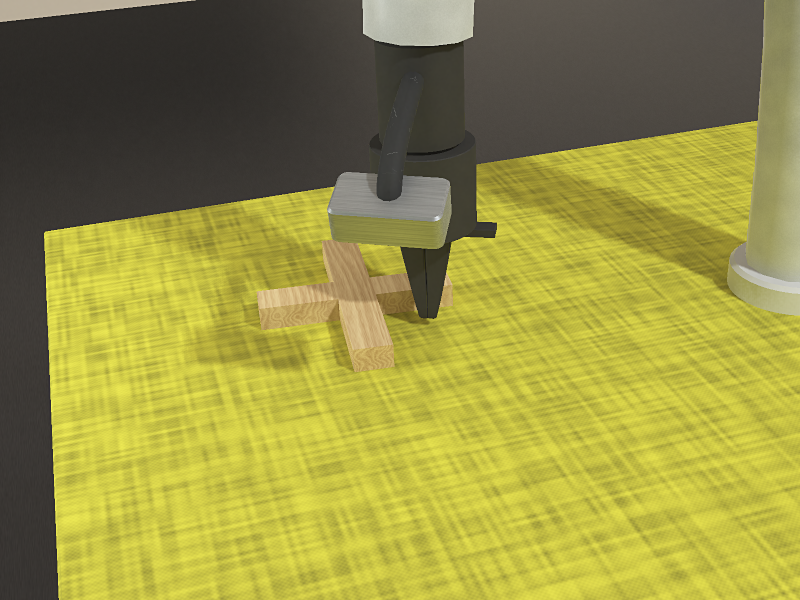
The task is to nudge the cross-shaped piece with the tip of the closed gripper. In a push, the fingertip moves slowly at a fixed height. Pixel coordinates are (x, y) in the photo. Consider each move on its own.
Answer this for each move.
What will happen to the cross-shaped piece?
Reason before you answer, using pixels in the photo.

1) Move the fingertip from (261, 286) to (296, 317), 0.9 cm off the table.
Center of mass: (355, 298)
Looking along the push, its line passes 4.8 cm right of the center of mass.
Pushing on the right turns it counterclockwise.
Answer: It slides, and turns counterclockwise by about 25° (seen from above).

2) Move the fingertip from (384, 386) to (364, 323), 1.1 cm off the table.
Center of mass: (355, 298)
The line of the push goes through the center of mass.
That leaves almost no lever to turn it.
Answer: It slides along with almost no turn.
